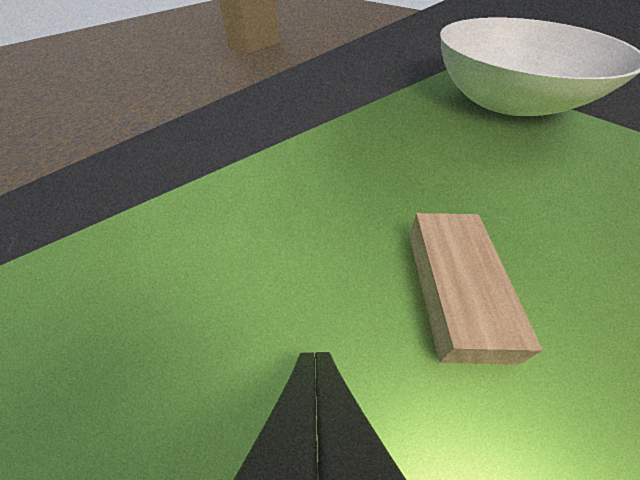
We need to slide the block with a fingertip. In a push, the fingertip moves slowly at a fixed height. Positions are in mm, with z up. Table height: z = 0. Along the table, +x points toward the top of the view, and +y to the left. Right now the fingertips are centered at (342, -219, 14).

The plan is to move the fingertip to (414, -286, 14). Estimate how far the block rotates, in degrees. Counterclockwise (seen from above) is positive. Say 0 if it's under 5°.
-19

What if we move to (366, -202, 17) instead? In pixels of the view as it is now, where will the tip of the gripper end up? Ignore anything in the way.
(280, 302)
